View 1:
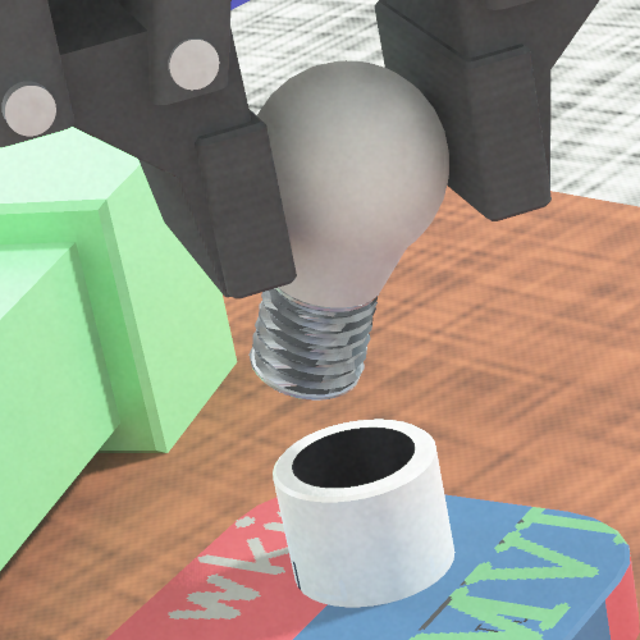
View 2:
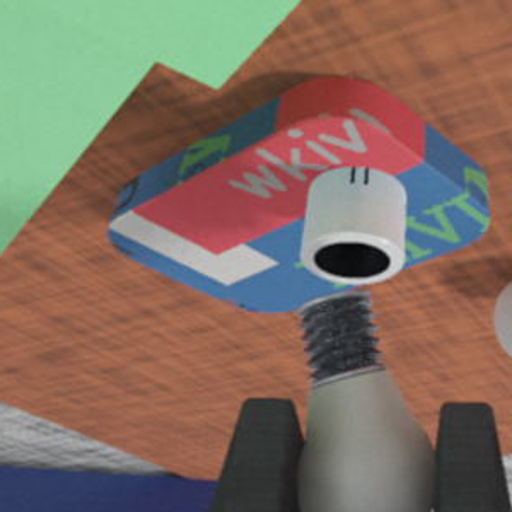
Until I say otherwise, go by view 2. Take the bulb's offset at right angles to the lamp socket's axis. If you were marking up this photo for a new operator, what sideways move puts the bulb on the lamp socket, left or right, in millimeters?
Right, 2.5 mm
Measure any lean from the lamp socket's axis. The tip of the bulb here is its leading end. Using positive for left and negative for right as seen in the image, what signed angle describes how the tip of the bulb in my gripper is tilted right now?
17°
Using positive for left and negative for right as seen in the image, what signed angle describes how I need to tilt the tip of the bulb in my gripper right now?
-17°
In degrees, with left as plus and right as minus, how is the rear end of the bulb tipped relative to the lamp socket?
-17°
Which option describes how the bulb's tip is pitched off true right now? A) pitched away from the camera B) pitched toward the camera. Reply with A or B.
B
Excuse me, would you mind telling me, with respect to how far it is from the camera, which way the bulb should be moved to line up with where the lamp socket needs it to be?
Farther from the camera
